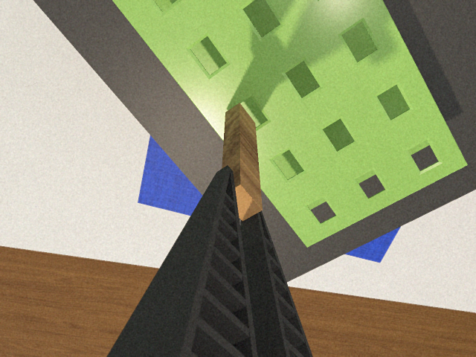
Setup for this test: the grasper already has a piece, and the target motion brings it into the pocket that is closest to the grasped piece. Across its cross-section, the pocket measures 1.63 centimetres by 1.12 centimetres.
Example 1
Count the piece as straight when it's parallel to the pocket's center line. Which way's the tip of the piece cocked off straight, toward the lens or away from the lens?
Toward

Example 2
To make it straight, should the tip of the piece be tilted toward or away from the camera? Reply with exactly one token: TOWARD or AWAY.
AWAY

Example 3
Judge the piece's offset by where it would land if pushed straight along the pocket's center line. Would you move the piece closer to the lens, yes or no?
Yes

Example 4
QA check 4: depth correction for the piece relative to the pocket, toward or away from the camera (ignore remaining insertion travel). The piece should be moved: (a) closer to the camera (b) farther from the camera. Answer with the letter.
a

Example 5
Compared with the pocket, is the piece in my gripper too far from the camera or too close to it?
It's too far from the camera.

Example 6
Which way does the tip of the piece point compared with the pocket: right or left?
Left

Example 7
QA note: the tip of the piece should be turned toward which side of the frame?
Right

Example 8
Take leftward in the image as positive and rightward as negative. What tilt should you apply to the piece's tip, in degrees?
-3°

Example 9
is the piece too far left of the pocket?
yes

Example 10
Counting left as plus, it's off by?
6 mm
